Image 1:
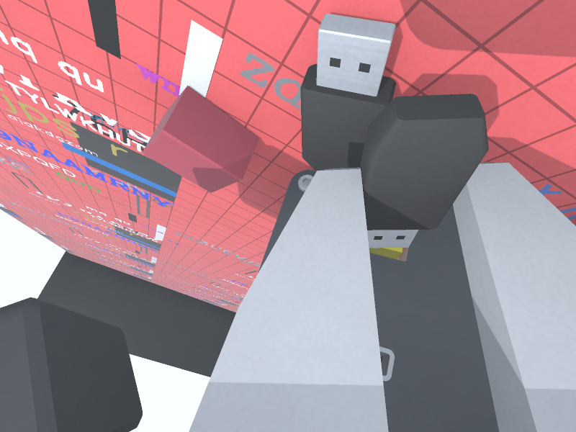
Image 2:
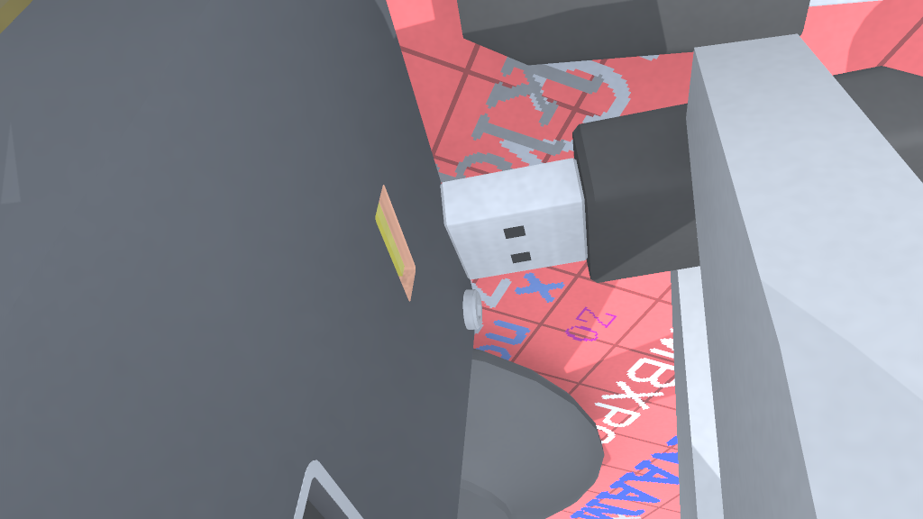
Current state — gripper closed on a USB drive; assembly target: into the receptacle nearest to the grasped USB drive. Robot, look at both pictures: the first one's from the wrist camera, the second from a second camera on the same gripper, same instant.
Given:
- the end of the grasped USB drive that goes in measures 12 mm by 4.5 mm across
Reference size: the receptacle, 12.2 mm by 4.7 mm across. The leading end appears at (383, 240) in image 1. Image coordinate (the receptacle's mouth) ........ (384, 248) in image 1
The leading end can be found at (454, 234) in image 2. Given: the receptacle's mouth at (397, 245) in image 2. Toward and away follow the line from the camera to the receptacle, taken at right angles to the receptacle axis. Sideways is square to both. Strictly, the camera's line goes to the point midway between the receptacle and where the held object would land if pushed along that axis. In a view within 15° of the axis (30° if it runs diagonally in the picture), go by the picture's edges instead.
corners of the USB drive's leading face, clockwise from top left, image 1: (359, 233), (405, 232), (408, 248), (361, 248)
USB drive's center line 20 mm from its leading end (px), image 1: (401, 195)
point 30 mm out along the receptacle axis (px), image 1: (411, 197)
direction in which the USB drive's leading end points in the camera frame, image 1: [0.06, 0.52, 0.85]
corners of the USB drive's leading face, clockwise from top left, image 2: (439, 181), (464, 241), (468, 281), (443, 225)
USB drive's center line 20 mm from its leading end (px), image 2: (670, 196)
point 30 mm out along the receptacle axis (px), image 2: (721, 221)
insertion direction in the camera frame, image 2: [-0.98, 0.07, 0.21]
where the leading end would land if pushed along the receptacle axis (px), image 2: (393, 239)
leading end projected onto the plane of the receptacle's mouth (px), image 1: (379, 247)

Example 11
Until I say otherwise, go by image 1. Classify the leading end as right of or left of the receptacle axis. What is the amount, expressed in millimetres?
1.1 mm left

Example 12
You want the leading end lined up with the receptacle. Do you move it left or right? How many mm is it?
1.1 mm right

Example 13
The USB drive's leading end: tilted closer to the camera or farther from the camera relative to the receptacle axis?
closer

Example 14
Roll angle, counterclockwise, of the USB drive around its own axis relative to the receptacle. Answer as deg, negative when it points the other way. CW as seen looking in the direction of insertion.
17

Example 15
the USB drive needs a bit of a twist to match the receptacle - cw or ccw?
cw

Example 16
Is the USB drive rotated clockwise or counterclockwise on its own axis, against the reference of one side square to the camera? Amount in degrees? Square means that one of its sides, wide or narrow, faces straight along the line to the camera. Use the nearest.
26° counterclockwise

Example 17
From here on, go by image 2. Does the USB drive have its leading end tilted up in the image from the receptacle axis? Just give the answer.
no

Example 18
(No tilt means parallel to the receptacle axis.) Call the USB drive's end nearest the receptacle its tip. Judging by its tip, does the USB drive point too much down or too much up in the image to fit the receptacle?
down
